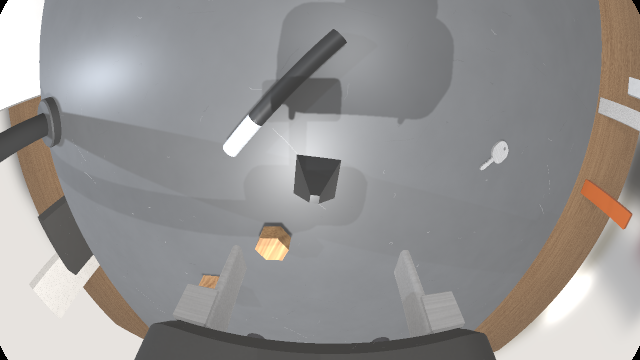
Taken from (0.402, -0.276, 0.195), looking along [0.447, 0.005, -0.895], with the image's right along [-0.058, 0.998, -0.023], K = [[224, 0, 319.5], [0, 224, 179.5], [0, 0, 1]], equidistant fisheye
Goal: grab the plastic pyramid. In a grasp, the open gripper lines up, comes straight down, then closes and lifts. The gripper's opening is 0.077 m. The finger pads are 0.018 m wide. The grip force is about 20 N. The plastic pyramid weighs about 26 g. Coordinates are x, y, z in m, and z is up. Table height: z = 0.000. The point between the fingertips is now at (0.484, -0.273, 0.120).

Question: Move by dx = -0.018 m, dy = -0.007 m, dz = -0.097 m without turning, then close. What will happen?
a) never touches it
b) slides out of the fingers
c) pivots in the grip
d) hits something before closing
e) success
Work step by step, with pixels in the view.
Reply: Open fingertips: (269, 155) and (362, 157)
Their height above the table: 0.023 m
Way in: clear.
Between the pads: nothing. They close 0.009 m to the side of it.
Answer: a

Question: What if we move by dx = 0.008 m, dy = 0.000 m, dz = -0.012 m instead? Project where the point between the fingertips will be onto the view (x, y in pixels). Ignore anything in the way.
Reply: (320, 256)

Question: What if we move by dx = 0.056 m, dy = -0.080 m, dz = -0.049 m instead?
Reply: (224, 253)

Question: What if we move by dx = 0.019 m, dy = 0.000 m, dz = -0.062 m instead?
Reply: (320, 218)

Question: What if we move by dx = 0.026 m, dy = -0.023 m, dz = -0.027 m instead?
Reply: (284, 255)

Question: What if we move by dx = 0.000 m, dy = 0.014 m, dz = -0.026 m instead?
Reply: (345, 230)

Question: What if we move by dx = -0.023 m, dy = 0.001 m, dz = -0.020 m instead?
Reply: (325, 201)

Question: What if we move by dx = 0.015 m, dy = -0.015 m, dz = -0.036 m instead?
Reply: (297, 235)

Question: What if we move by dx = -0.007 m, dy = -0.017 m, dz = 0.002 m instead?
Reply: (285, 253)
